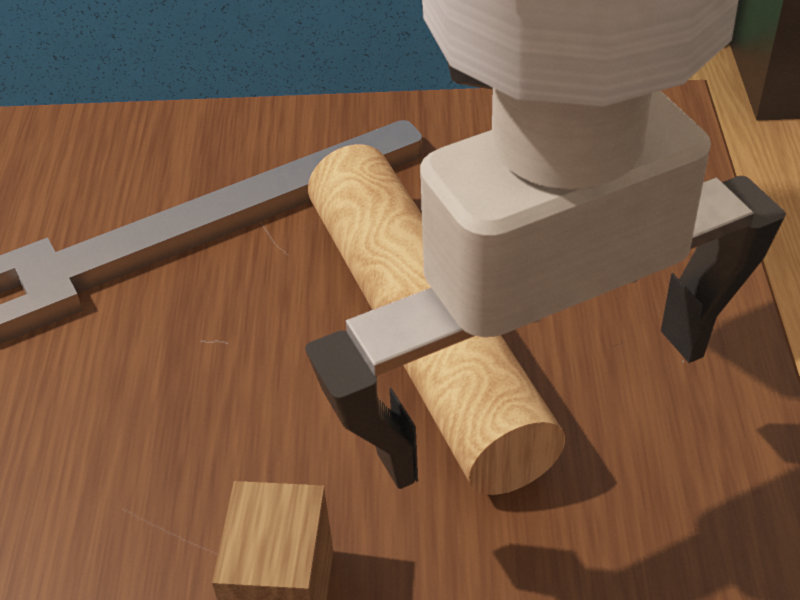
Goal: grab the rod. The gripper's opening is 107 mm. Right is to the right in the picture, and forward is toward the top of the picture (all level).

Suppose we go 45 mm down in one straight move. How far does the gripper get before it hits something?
All the way
